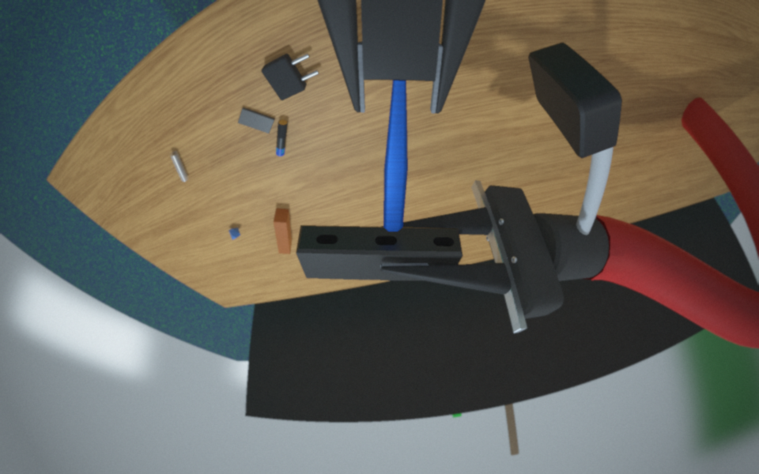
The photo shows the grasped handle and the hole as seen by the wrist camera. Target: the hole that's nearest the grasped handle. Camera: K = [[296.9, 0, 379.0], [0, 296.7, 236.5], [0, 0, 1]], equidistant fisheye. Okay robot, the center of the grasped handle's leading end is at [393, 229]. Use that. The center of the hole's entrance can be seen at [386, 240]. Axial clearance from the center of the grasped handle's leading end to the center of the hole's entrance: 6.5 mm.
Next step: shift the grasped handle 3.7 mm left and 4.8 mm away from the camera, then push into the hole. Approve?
Not yet. That move goes the wrong way. Swing the grasped handle's back end 3 degrees right and 4 degrees toward the camera, pivoting on its leading end. Move the grasped handle 3.7 mm left and 4.8 mm toward the camera. Then push it straight in.
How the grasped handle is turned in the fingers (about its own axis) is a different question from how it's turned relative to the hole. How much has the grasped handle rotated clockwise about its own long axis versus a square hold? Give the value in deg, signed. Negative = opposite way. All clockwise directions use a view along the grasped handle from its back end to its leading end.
0
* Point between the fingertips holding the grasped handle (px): [398, 110]
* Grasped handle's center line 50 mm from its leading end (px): [395, 169]
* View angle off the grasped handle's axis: 39 degrees
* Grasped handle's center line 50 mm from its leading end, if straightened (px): [400, 175]
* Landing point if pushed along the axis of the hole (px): [392, 235]
